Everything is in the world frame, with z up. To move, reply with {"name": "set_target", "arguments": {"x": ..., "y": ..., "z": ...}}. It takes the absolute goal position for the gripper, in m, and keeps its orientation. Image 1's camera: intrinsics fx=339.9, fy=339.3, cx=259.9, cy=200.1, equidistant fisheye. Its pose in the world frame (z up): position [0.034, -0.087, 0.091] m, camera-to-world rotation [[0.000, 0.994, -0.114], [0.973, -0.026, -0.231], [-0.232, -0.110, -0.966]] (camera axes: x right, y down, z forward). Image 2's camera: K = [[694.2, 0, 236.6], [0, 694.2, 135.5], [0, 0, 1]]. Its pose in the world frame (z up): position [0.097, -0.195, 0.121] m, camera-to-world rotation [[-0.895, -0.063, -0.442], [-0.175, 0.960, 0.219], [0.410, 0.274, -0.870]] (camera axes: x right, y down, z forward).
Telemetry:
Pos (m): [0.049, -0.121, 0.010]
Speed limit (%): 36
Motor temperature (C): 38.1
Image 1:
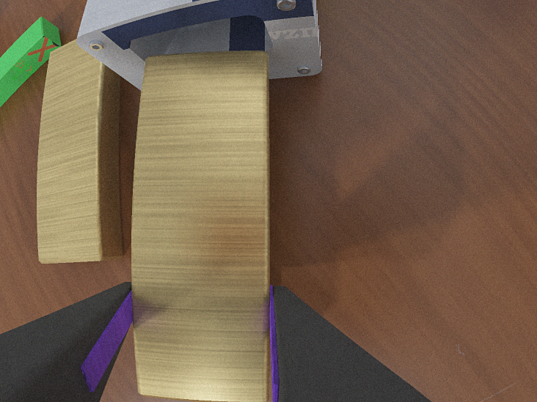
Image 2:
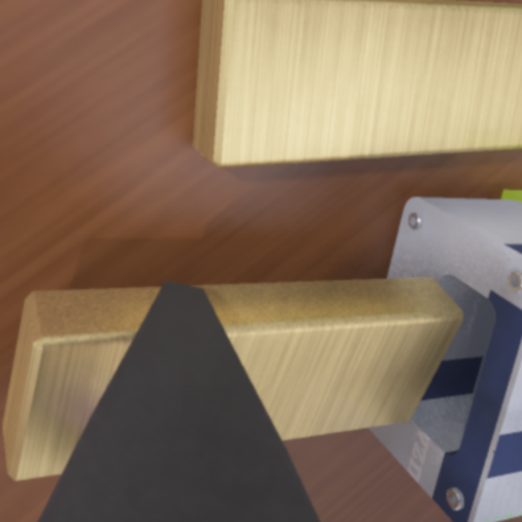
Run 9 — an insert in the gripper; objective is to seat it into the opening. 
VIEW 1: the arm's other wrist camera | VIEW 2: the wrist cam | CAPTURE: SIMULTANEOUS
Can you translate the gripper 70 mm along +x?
{"name": "set_target", "arguments": {"x": 0.119, "y": -0.121, "z": 0.010}}
